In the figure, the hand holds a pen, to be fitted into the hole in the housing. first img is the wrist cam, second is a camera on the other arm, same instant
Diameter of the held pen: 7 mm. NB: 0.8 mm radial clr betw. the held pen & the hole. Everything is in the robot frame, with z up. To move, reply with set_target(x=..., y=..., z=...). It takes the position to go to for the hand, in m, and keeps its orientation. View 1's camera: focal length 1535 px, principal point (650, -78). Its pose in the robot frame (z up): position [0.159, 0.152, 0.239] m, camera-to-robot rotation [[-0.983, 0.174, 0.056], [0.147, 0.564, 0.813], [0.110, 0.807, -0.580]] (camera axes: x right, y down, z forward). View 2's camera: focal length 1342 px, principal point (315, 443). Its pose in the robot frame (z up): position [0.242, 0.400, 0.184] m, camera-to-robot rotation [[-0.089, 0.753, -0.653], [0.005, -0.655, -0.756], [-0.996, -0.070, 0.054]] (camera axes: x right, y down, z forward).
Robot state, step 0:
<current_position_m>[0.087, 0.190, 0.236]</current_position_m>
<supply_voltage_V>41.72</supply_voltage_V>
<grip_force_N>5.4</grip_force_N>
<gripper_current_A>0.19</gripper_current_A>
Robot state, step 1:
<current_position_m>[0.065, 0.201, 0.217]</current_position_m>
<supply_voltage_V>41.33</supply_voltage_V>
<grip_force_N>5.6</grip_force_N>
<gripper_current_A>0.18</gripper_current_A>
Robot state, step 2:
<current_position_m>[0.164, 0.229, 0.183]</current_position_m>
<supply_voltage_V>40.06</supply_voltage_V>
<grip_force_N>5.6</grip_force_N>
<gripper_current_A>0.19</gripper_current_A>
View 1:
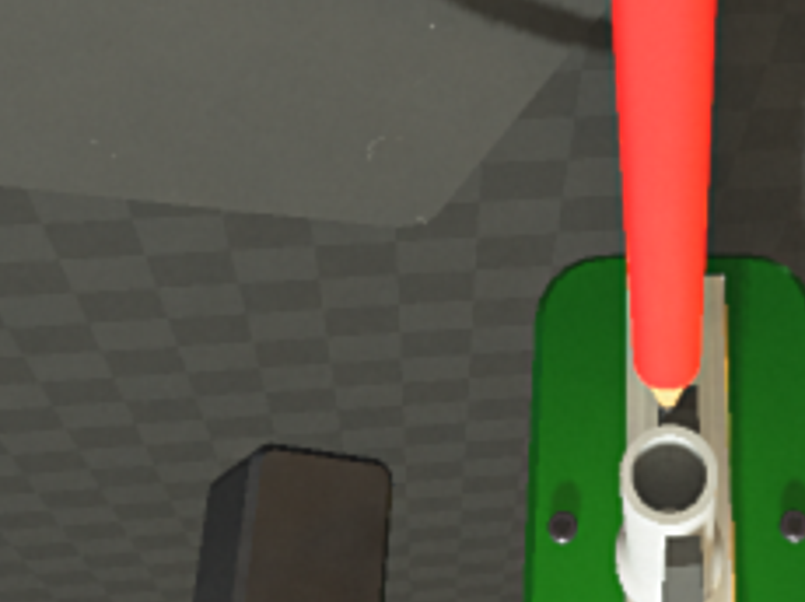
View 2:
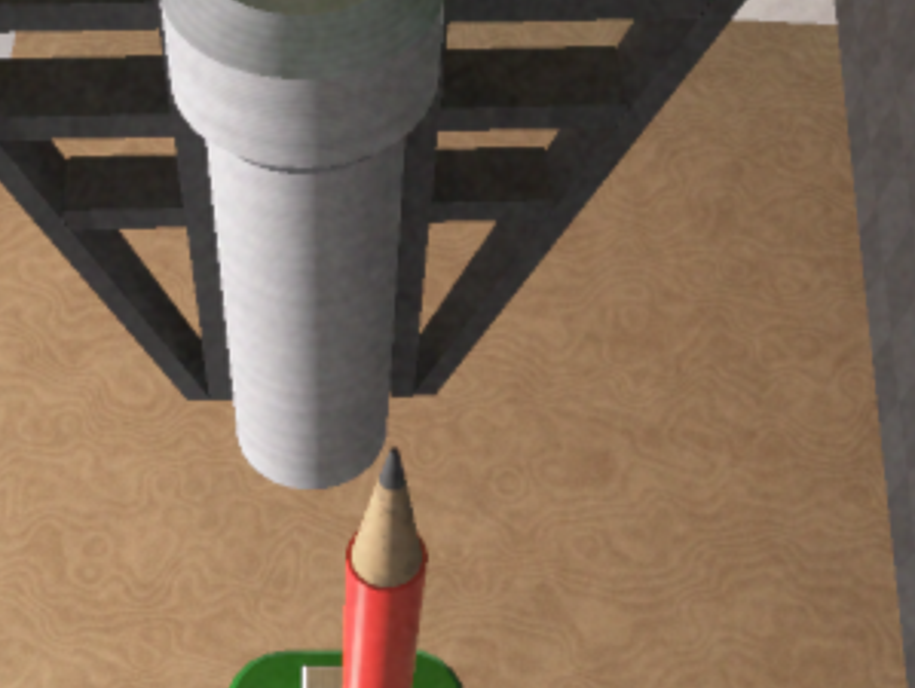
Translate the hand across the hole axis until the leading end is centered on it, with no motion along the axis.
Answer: set_target(x=0.165, y=0.229, z=0.189)

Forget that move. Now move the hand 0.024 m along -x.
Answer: set_target(x=0.140, y=0.229, z=0.183)

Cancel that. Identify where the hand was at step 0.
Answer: [0.087, 0.190, 0.236]
